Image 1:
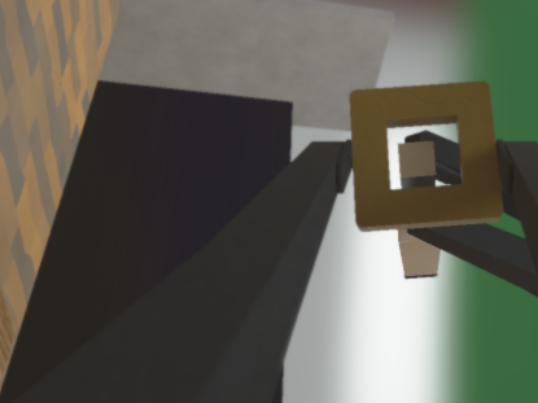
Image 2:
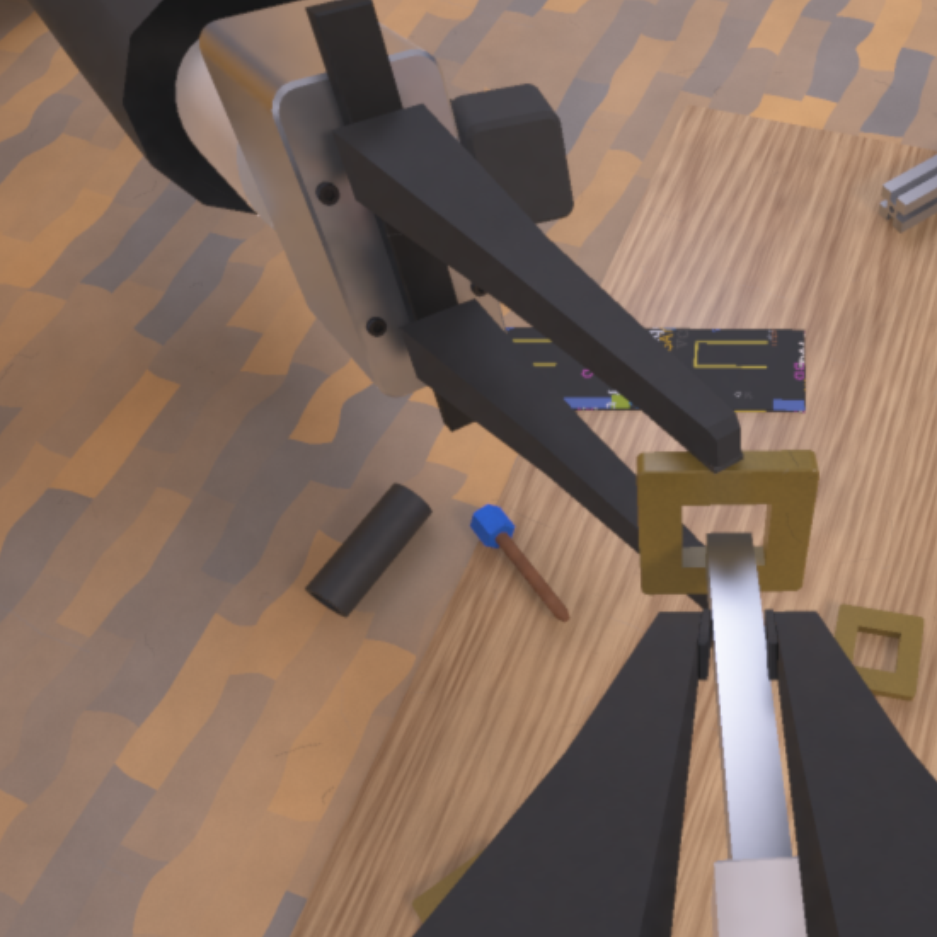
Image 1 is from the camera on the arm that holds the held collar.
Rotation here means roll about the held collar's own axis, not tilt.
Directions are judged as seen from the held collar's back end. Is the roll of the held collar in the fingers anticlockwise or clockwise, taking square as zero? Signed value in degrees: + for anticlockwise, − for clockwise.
4
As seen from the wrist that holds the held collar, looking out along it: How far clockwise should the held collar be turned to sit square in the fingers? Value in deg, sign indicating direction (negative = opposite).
4
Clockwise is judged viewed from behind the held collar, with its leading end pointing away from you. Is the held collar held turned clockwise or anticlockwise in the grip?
anticlockwise
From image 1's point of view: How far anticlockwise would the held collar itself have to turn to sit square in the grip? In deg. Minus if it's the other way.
-4
